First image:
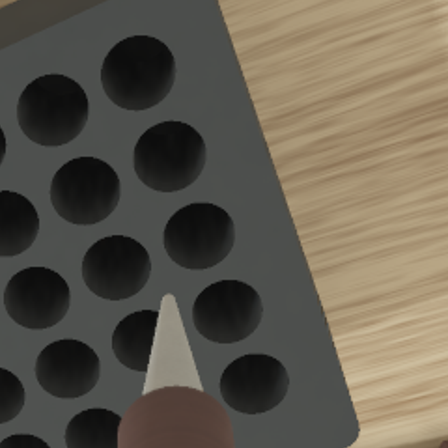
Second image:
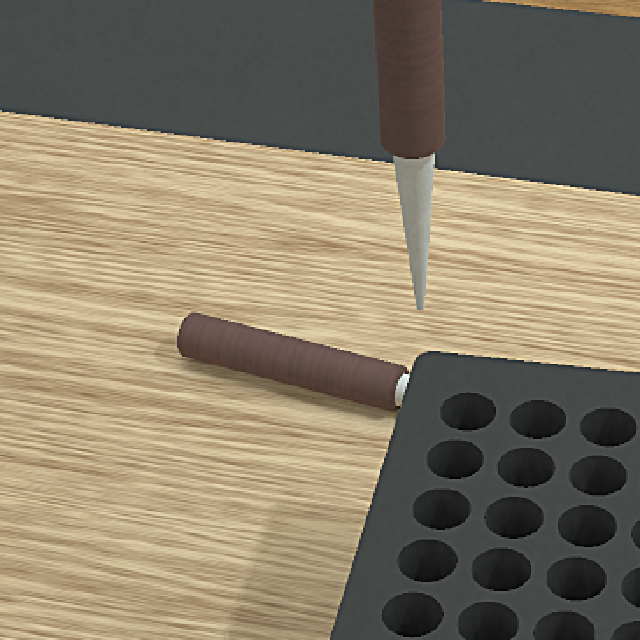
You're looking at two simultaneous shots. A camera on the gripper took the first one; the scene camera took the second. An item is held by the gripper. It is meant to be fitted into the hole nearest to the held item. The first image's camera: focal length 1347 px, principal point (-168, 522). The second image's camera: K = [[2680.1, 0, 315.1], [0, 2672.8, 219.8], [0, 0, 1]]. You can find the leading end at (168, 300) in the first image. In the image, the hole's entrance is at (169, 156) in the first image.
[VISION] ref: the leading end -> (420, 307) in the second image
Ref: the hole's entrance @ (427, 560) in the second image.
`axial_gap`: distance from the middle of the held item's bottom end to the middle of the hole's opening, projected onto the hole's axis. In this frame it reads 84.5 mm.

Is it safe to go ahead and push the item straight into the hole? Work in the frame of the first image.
Yes. It's lined up and straight, so guide it straight in.
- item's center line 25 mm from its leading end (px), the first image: (171, 362)
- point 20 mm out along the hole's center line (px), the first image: (171, 184)
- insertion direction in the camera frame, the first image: [0.19, -0.50, 0.84]
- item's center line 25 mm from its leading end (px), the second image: (416, 223)
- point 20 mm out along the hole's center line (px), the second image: (424, 503)
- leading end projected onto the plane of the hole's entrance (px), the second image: (432, 562)
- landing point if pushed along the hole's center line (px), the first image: (161, 156)
